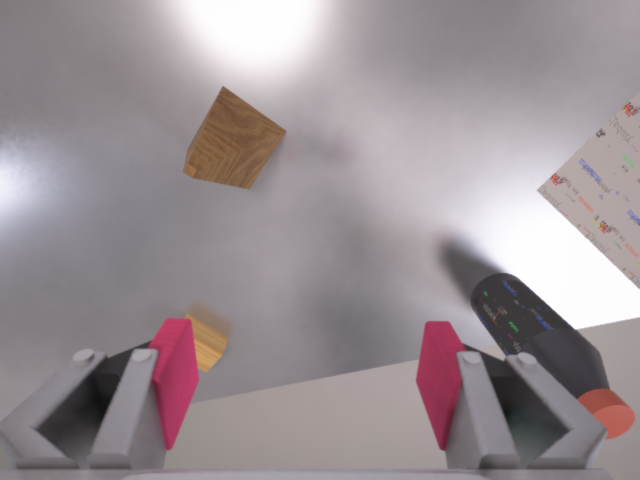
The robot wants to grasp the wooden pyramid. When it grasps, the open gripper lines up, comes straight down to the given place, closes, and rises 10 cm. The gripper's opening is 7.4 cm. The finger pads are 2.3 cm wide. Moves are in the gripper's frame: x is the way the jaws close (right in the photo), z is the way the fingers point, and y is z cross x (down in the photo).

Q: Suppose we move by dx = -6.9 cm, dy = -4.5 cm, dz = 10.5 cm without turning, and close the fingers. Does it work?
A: Yes

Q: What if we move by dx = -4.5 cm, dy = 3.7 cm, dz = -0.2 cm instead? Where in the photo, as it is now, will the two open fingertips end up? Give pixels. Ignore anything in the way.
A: (78, 435) and (285, 435)

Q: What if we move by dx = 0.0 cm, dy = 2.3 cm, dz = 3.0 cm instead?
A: (222, 348) and (394, 349)
